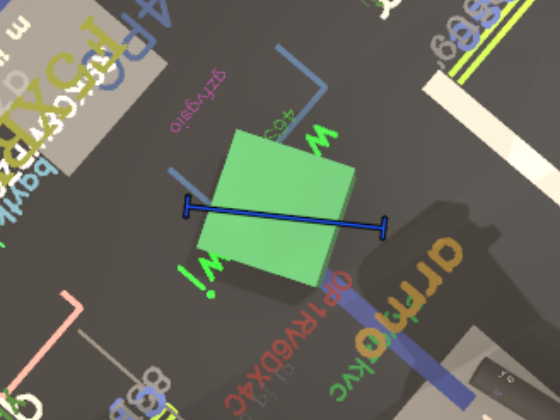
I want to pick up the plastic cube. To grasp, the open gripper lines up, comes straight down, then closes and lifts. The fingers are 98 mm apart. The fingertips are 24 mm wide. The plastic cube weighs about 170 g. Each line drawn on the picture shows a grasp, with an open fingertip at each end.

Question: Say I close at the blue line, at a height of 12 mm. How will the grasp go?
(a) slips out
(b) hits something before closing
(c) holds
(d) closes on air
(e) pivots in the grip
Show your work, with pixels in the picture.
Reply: Open fingertips: [187, 206] and [383, 228]
Way in: clear.
The fingers overlap it by 45 mm from their tips.
Width at the pads: 62 mm
Once gripped, the pads press on it about 10° from head-on.
Weight: about 170 g
Center of mass: [280, 212], 1 mm horizontally from the middle of where it's gripped
The pads can hold that.
Answer: c
